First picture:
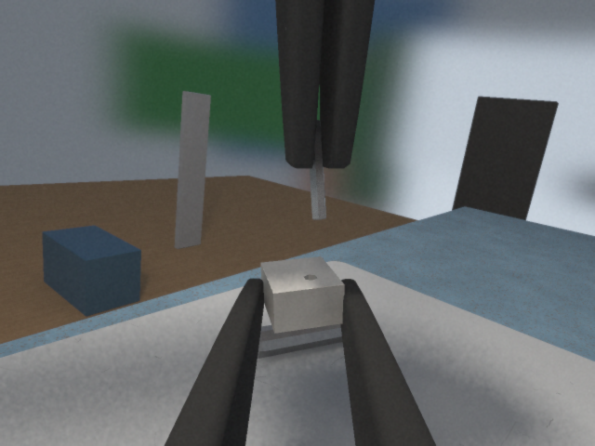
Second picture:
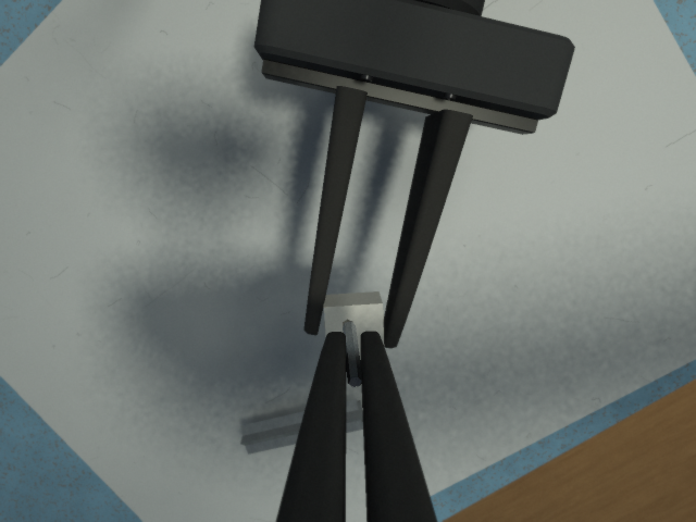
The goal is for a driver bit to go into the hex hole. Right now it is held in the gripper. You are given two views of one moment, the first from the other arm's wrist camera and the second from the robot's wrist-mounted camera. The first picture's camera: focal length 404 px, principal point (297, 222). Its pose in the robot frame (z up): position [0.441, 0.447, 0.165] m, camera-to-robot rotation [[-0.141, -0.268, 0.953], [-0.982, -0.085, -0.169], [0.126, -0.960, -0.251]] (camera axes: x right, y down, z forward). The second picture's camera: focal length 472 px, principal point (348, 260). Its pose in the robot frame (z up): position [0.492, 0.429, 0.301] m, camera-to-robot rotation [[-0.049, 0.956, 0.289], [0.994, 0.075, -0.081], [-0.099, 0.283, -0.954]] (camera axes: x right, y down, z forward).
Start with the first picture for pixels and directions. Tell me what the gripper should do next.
Swing the driver bit's tail end 3 degrees to the right and 10 degrees nearer to the camera, pivoting on its tip. Twist it 21 degrees anticlockwise, as seen from its tail end. Move the driver bit 3.2 mm to the left and 10.4 mm further from the camera. Then guide it straight in.
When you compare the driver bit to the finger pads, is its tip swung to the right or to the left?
right
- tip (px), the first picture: (319, 219)
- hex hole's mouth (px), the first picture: (310, 277)
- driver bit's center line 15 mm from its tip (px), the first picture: (316, 173)
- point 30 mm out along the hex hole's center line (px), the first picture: (310, 200)
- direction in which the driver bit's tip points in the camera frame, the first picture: [0.07, 0.99, 0.12]
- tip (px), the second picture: (348, 326)
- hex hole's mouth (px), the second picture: (347, 324)
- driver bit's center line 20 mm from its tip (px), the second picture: (352, 358)
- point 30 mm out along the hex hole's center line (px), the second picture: (351, 356)
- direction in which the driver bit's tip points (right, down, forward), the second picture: [-0.06, -0.44, 0.89]
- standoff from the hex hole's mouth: 26.0 mm
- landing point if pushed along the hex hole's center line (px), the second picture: (346, 302)
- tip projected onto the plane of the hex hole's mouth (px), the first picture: (319, 289)
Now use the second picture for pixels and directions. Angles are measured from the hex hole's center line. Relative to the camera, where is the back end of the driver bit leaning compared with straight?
Away from the camera
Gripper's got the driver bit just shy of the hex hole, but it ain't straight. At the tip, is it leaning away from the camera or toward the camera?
Toward
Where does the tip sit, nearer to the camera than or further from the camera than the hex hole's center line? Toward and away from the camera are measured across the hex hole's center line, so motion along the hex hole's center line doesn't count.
nearer
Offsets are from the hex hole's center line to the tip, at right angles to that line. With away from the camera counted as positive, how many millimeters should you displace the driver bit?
10.8 mm
